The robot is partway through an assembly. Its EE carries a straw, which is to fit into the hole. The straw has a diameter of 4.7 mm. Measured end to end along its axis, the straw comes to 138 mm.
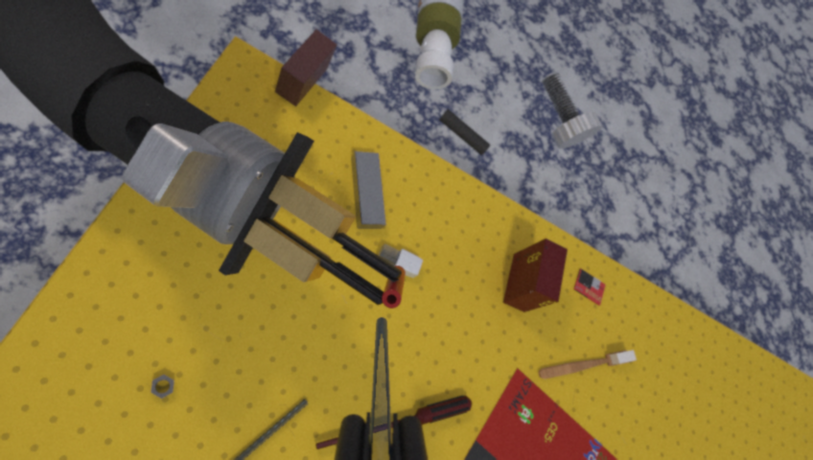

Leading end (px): (381, 322)
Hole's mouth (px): (391, 299)
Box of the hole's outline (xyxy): [386, 294, 396, 304]
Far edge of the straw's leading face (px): (380, 328)
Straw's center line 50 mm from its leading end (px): (381, 359)
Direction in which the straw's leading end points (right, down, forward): [-0.05, -0.05, 1.00]
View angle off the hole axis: 17°
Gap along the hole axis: 0.056 m
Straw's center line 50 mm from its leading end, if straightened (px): (368, 374)
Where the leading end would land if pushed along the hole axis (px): (390, 286)
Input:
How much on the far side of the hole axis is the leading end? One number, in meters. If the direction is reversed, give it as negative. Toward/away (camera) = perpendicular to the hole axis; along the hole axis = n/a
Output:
-0.006
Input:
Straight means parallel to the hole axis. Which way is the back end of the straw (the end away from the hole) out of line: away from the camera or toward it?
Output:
Toward it
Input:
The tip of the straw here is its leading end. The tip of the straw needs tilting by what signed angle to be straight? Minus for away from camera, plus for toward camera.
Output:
+7°
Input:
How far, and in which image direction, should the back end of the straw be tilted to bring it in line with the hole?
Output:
3° to the left
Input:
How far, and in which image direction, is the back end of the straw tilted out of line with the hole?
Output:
3° to the right
